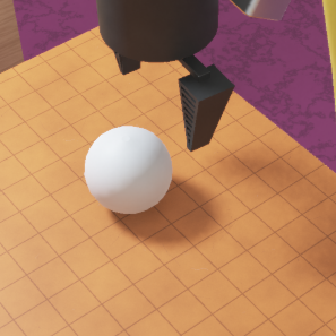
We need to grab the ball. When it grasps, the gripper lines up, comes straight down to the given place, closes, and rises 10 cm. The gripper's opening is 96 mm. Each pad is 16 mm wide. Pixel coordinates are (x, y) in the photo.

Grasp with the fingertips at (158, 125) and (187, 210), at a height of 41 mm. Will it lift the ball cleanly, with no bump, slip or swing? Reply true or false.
false
